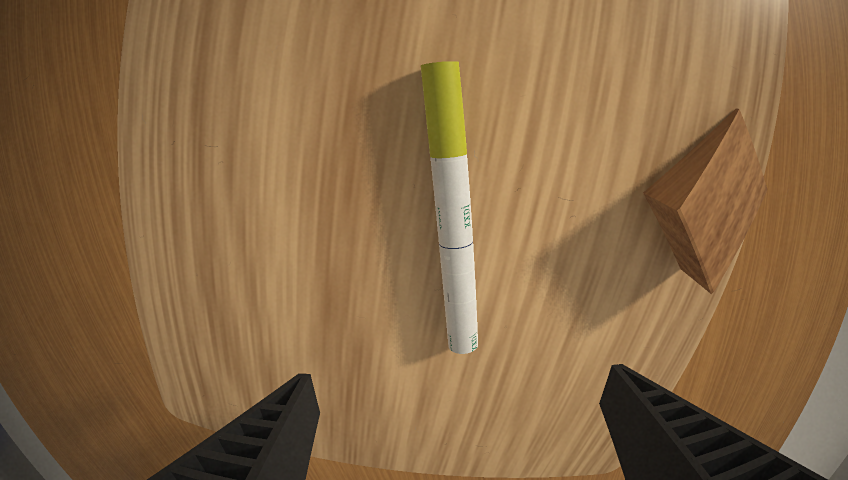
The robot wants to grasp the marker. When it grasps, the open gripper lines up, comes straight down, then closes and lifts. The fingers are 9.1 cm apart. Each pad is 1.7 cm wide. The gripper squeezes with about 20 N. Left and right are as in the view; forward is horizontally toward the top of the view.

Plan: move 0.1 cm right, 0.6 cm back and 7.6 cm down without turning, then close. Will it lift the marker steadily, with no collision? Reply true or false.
false

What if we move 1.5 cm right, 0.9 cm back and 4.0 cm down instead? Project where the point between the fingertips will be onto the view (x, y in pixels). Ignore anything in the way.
(492, 341)

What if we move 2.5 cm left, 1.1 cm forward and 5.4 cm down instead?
(393, 282)

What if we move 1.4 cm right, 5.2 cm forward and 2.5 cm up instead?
(568, 279)

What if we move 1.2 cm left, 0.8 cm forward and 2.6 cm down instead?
(424, 327)

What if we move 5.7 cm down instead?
(454, 302)

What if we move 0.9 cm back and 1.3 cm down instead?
(460, 389)

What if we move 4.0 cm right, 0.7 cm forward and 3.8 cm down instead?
(559, 308)
